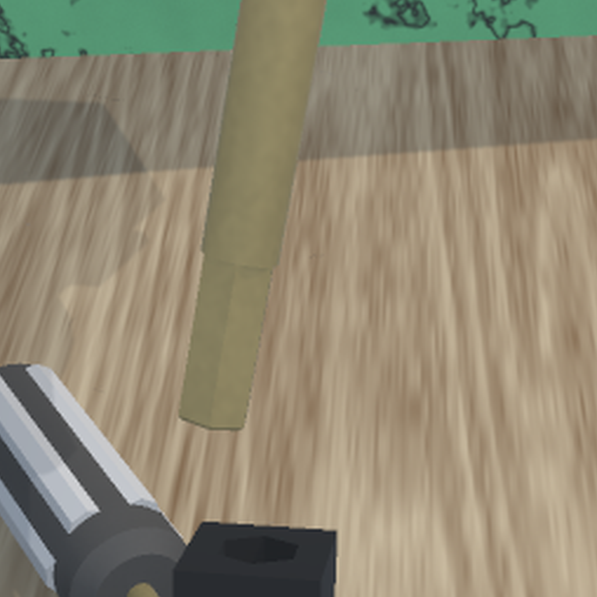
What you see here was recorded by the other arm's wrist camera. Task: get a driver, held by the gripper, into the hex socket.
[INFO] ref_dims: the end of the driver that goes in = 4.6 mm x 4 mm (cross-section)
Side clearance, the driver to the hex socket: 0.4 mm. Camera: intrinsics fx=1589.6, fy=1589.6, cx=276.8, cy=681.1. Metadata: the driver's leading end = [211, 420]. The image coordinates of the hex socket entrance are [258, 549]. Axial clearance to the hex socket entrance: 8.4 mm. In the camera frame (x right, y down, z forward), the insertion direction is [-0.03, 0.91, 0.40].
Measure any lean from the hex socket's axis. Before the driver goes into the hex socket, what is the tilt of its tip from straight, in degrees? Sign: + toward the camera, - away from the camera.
-2°

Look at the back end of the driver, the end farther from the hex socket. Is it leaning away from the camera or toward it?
Toward it

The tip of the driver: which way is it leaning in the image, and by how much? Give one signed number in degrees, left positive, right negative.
9°

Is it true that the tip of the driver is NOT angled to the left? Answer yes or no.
no

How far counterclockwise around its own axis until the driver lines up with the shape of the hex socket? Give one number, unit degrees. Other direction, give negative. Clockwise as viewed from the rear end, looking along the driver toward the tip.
-5

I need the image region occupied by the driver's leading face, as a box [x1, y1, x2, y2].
[177, 409, 245, 432]

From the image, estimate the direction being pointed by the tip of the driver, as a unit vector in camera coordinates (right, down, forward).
[-0.18, 0.89, 0.42]

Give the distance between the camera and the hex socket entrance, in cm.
10.1 cm

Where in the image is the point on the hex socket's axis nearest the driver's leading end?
[261, 420]

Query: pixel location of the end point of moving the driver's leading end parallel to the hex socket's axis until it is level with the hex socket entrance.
[210, 550]
